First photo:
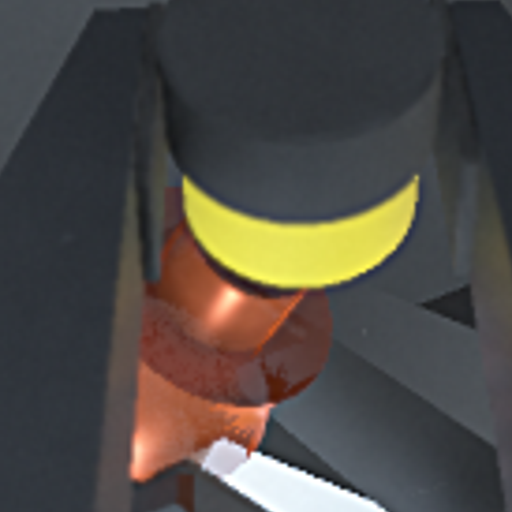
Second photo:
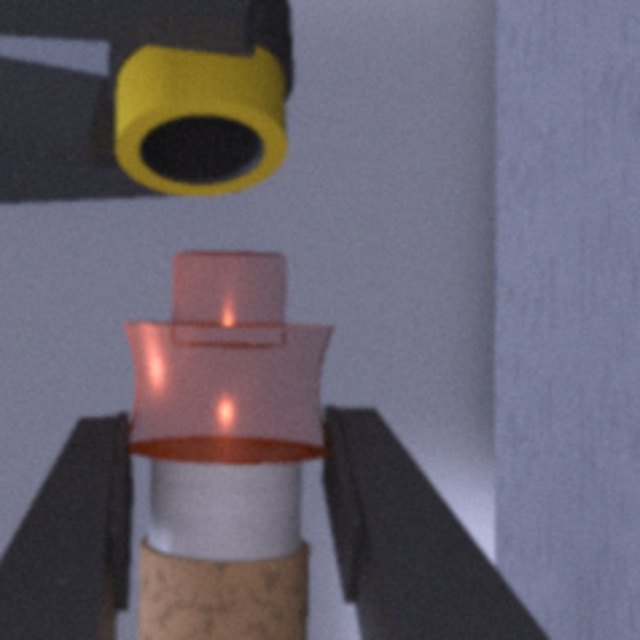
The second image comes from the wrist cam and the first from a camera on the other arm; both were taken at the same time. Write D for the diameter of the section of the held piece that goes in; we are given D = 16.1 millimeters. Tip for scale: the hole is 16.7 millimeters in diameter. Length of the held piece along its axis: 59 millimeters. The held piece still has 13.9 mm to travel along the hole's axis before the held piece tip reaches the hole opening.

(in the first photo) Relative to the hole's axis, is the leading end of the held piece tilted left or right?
Right

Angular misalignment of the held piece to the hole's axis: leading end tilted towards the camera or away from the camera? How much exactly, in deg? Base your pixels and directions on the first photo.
2.2° away

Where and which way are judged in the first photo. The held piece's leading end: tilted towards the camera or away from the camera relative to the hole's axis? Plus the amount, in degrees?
2.2° away

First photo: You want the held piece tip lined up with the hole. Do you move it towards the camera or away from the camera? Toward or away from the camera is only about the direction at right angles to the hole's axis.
Towards
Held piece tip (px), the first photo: (253, 241)
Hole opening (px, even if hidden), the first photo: (299, 189)
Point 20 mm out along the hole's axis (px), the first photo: (299, 300)
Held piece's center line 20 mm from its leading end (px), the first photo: (183, 337)
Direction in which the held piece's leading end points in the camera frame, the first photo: [0.42, -0.71, -0.57]
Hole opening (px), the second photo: (201, 151)
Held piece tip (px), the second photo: (230, 253)
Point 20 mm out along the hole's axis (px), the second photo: (203, 276)
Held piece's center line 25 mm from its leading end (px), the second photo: (226, 428)
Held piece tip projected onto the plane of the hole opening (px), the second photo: (228, 170)
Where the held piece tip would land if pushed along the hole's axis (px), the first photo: (251, 161)

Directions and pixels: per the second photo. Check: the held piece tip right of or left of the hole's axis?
Right

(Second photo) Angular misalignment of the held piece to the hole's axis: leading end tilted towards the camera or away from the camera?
Towards

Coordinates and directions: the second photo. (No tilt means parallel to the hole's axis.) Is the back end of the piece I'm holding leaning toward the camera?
No.
